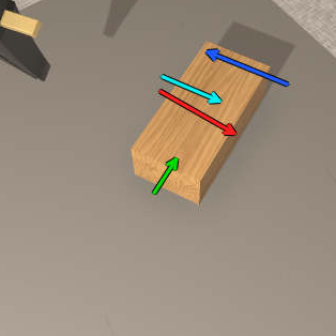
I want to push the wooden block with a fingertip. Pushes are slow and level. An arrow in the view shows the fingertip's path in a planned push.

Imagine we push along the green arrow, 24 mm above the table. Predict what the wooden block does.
It slides along with almost no turn.
